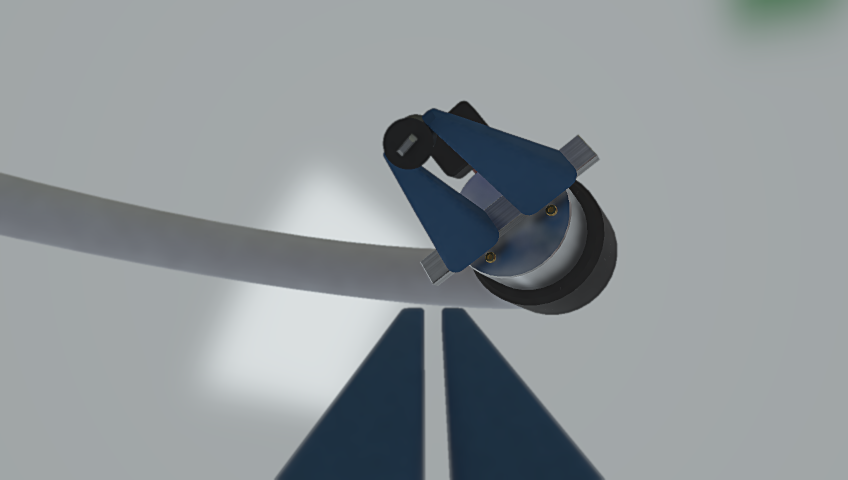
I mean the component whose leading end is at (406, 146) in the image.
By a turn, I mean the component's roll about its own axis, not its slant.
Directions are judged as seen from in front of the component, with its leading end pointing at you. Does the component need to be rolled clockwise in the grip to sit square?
yes
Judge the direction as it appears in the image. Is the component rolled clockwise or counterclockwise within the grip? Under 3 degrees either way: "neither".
counterclockwise
